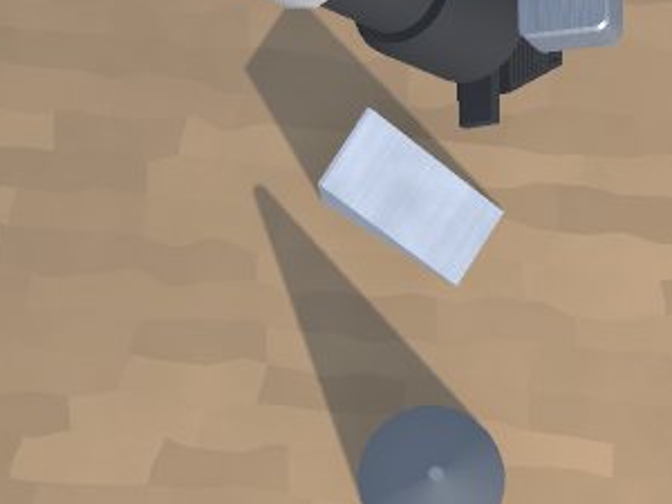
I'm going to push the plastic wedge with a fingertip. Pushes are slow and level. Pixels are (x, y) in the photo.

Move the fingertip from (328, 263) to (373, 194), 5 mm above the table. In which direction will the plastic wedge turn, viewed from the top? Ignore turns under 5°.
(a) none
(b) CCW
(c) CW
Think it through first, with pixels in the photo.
In the photo, it goes mostly up.
The center of mass is at (393, 189). Projected to the push's height, it's at (393, 194).
The push's line passes left of the center of mass.
Pushing up, left of the center of mass, turns it clockwise.
Answer: c
